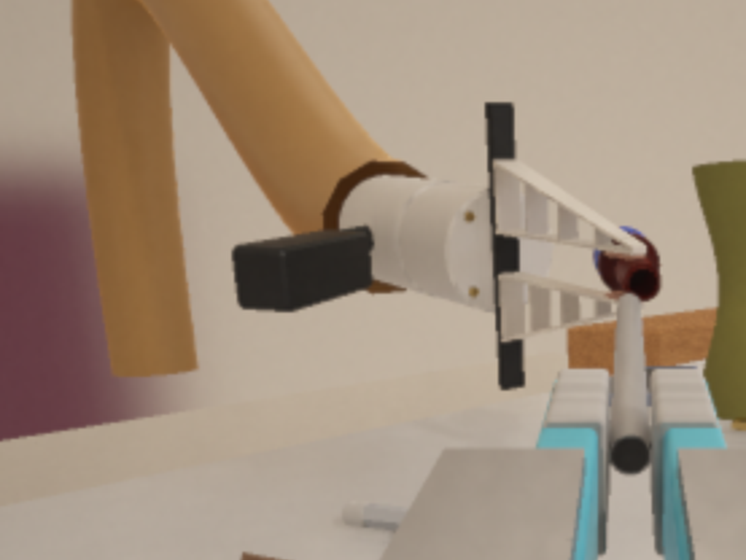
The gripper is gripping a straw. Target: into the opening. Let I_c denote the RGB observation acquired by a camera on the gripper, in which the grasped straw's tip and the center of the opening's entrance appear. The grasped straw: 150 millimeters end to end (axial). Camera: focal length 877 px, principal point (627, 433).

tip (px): (629, 305)
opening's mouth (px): (642, 283)
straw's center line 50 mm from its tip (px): (629, 337)
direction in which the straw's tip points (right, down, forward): [0.00, -0.33, 0.95]
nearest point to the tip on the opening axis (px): (651, 294)
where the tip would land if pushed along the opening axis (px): (621, 293)
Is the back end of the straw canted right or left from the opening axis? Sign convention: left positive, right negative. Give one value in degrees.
6
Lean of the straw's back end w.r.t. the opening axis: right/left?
left
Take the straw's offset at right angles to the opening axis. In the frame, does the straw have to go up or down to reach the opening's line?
It has to go up in the frame.
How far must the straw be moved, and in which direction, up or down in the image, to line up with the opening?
3.7 mm up
